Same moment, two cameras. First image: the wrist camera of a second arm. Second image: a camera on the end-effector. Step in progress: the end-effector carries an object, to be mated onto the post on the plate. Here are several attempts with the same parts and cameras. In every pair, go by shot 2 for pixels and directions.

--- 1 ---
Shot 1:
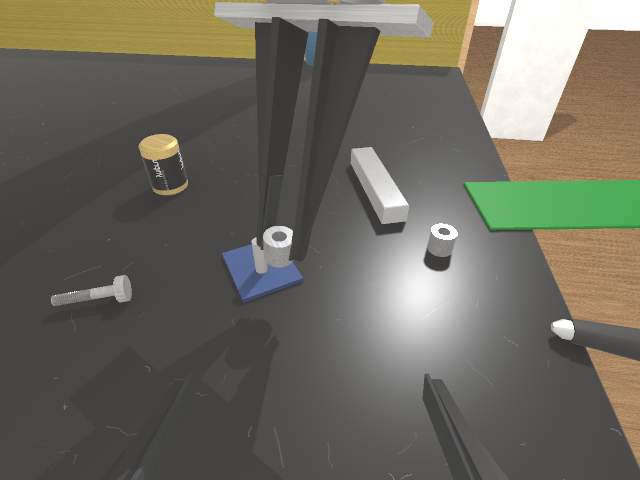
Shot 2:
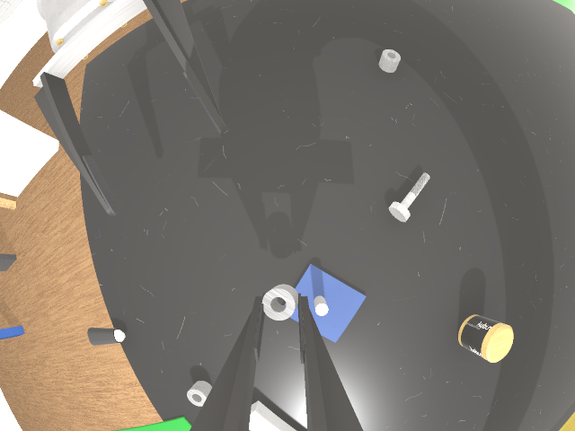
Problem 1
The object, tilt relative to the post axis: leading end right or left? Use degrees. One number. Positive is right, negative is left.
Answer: 5
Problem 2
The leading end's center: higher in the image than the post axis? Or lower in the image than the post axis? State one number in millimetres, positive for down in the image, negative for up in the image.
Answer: -6.9
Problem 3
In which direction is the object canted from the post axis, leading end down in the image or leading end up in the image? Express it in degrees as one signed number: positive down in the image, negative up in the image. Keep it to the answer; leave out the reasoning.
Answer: 0
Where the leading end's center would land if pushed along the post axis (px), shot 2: (284, 297)
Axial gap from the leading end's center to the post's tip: 3.4 mm

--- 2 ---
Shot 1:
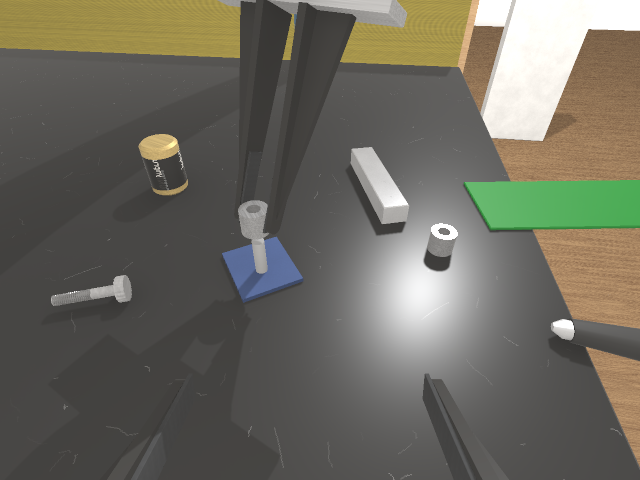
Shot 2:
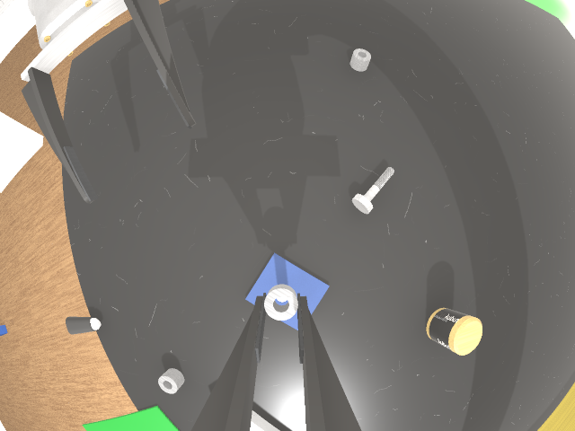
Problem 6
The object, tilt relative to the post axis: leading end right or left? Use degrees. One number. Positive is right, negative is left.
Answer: 0
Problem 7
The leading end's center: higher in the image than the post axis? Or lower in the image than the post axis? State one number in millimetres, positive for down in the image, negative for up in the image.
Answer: 0.0
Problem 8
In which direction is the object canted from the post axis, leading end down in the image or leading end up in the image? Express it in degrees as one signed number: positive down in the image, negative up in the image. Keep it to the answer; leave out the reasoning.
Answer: 0
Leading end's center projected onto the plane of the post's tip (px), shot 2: (282, 296)
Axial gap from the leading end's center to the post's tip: 7.6 mm

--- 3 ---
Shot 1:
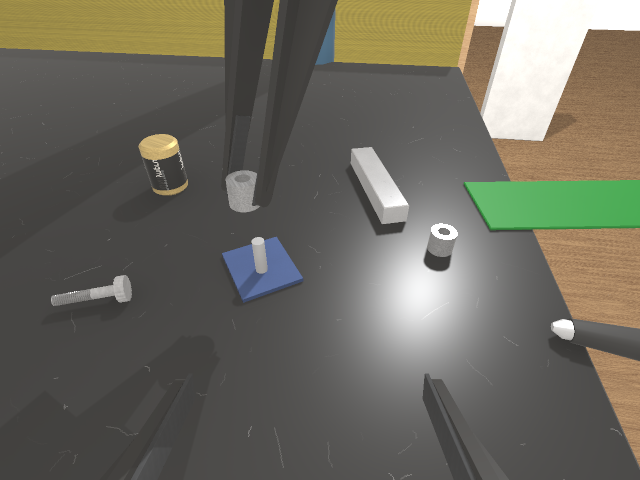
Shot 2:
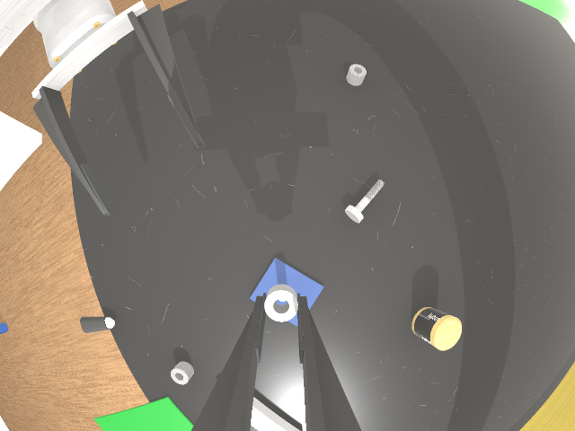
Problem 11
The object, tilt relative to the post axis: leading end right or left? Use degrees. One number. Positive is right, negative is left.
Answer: 0
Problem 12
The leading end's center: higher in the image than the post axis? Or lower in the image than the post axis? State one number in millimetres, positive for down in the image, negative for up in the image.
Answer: -5.1
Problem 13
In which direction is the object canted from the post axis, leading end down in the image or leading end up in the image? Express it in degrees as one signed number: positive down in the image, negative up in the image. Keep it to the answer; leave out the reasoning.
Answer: -2
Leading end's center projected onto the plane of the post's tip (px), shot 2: (282, 288)
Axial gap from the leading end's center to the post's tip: 28.2 mm

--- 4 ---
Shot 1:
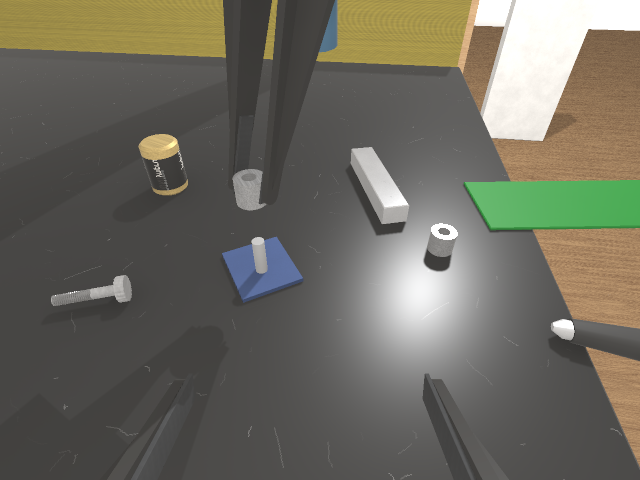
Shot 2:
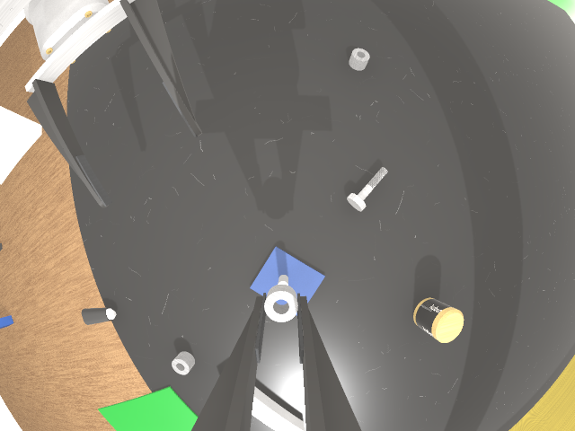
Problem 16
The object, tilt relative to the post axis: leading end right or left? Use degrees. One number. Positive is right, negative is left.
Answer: 0
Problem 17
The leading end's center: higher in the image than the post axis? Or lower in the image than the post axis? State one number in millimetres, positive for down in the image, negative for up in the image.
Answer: 0.0
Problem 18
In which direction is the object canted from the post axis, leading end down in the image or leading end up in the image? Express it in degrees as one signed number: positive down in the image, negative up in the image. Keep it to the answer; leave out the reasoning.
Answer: 0
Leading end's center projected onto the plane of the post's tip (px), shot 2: (283, 286)
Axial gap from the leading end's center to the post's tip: 26.5 mm

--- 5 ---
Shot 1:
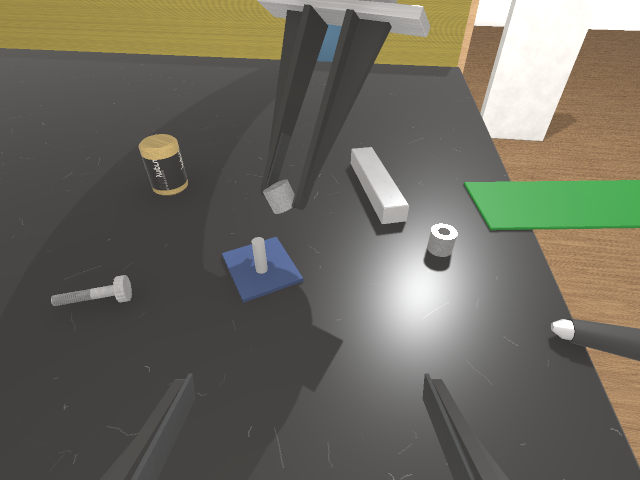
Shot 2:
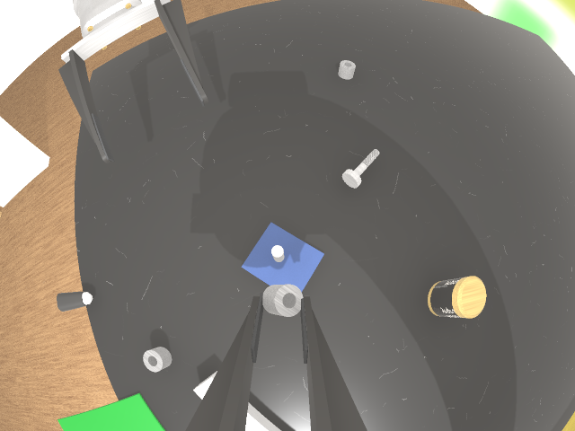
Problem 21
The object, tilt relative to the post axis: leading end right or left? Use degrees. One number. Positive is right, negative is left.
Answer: -30
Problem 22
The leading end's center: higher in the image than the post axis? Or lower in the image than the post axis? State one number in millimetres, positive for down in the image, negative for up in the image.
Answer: 27.0
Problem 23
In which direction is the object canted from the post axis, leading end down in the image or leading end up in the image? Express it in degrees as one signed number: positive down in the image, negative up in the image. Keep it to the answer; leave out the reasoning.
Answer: -1
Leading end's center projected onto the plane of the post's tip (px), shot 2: (276, 299)
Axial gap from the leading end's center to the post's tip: 6.6 mm
